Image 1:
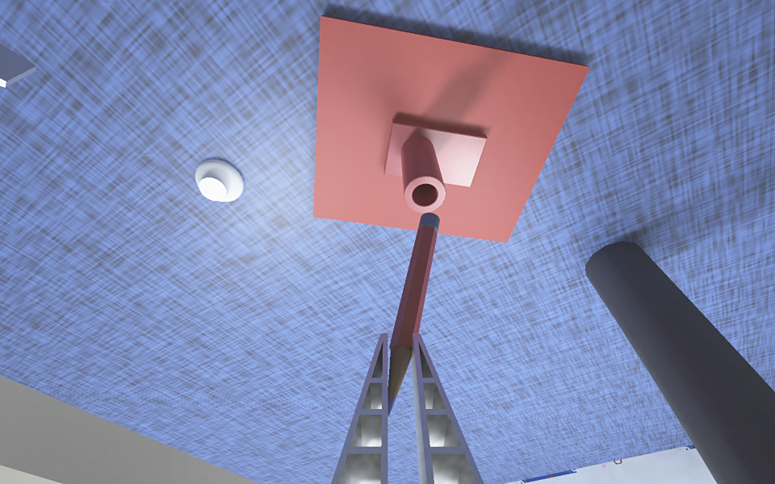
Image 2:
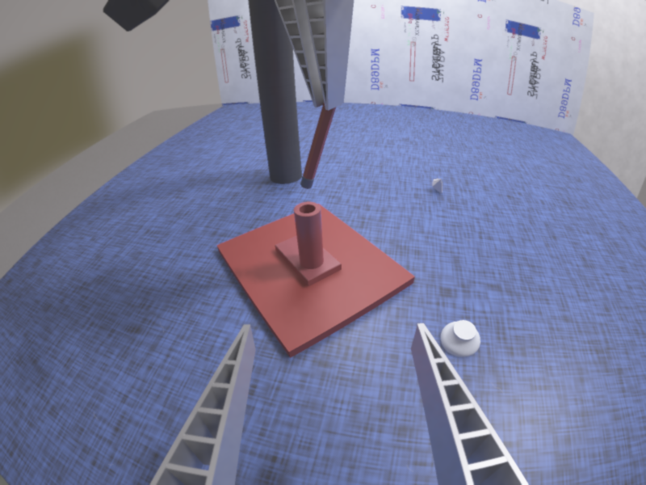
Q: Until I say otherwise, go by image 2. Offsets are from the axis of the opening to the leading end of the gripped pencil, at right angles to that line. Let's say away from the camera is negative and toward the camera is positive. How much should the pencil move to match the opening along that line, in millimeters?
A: +2 mm

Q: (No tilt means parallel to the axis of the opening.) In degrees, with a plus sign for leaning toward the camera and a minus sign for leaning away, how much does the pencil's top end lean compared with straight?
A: +3°

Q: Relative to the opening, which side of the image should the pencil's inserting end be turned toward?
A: Right

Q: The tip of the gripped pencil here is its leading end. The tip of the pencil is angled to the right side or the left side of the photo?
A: It is angled to the left side.

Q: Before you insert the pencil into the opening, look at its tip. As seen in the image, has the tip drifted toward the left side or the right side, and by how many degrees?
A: The left side, 18 degrees
